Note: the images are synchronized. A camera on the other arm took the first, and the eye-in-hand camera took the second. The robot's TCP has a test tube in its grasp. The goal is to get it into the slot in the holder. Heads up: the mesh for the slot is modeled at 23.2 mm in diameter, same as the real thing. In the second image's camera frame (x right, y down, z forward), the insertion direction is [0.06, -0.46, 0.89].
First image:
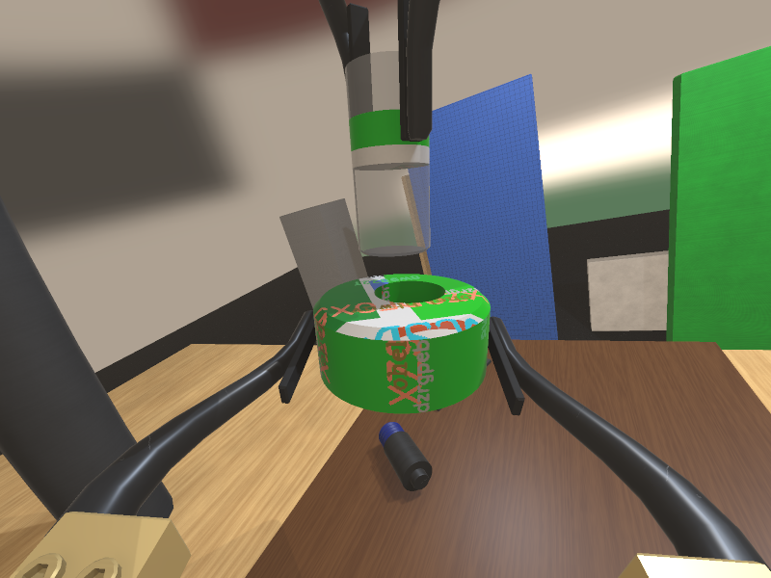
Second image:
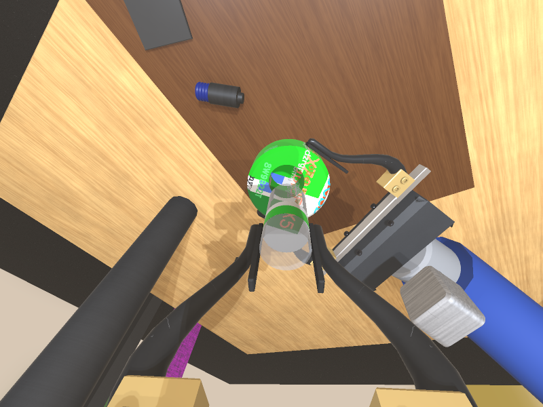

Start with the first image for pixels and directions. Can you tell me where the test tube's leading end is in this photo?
[394, 250]
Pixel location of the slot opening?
[409, 290]
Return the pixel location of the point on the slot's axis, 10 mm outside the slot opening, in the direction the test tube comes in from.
[409, 260]
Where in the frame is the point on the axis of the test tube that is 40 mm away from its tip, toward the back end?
[387, 102]
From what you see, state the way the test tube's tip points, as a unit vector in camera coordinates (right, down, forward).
[0.05, 0.96, 0.28]
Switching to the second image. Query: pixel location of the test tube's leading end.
[287, 199]
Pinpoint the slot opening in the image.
[286, 182]
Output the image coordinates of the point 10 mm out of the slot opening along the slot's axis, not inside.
[286, 188]
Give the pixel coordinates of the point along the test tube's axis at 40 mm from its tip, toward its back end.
[285, 239]
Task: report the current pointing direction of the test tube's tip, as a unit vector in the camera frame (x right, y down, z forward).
[0.08, -0.46, 0.89]
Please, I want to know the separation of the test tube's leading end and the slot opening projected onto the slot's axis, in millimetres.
14.2 mm
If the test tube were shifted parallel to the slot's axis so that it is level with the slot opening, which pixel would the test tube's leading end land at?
[287, 190]
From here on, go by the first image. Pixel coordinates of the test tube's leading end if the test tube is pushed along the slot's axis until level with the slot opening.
[395, 294]
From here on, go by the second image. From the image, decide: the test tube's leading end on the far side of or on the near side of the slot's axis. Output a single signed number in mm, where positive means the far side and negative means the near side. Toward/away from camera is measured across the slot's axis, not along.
+5.7
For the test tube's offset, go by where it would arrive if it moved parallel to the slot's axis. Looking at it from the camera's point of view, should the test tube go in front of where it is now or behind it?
front
